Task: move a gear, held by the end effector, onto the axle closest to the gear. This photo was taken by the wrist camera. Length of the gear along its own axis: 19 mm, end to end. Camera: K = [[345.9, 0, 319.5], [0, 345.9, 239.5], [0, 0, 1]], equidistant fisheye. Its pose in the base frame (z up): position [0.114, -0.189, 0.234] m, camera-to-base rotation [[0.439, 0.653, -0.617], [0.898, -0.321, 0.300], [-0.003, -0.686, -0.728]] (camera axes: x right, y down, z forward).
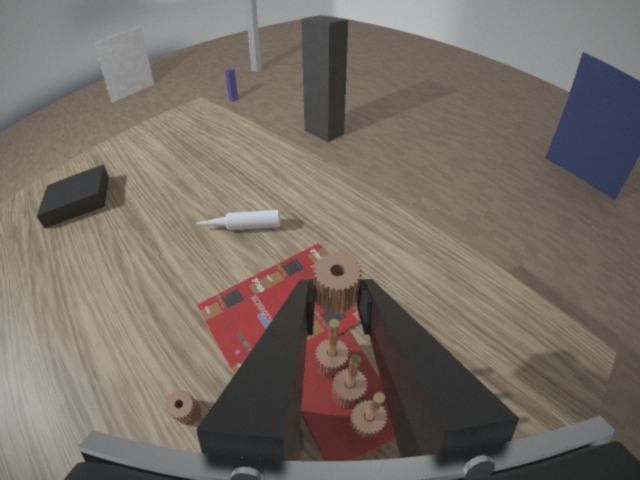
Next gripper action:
It's lined up and straight, so guide it straight on.
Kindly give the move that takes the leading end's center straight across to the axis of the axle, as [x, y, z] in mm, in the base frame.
[0.0, 0.0, 0.0]
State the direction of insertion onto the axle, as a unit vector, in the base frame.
[0.00, 0.00, -1.00]
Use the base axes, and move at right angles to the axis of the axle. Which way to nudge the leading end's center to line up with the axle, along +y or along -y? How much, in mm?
0.0 mm
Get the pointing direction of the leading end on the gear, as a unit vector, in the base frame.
[0.00, 0.00, -1.00]
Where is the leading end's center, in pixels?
(335, 295)
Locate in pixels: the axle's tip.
(334, 323)
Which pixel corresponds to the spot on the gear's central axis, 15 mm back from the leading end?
(337, 275)
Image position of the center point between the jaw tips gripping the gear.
(335, 293)
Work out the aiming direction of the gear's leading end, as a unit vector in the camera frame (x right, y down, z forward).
[0.00, 0.68, 0.73]
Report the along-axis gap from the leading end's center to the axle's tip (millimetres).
25.7 mm
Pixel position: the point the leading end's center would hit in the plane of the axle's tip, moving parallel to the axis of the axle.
(334, 323)
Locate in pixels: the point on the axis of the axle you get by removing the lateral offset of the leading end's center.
(335, 295)
